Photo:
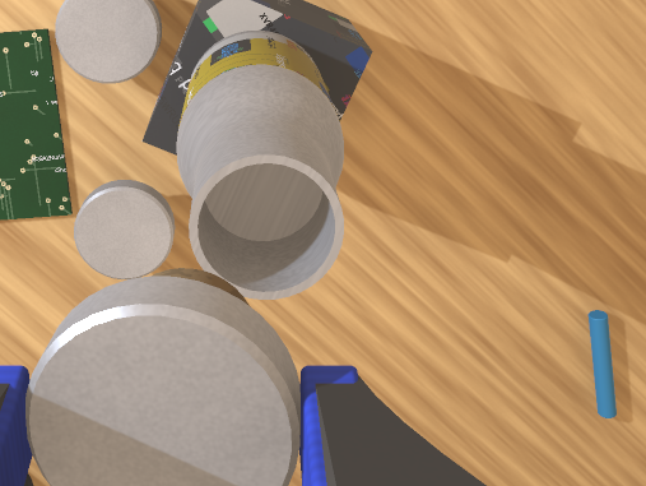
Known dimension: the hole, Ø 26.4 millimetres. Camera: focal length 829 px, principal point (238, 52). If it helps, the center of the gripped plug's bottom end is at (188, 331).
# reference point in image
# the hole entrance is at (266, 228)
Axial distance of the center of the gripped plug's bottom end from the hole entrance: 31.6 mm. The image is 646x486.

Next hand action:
Swing the gripped plug's back end 6 degrees right, pivoting on its leading end. Move the gripped plug 13.1 mm right and 3.1 mm to the near side. Then guide it straight in.
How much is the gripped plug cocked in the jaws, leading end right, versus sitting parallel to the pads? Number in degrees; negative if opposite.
6
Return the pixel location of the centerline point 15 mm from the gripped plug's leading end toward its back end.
(170, 392)
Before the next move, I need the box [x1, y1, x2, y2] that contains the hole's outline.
[197, 163, 335, 291]
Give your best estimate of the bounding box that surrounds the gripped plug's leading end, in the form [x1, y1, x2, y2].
[120, 268, 257, 392]
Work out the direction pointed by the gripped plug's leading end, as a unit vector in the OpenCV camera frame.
[0.10, -0.23, 0.97]
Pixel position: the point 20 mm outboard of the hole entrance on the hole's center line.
(270, 278)
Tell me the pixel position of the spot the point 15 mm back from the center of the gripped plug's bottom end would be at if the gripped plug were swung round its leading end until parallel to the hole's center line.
(181, 390)
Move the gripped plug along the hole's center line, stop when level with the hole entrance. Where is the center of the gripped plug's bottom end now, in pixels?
(198, 242)
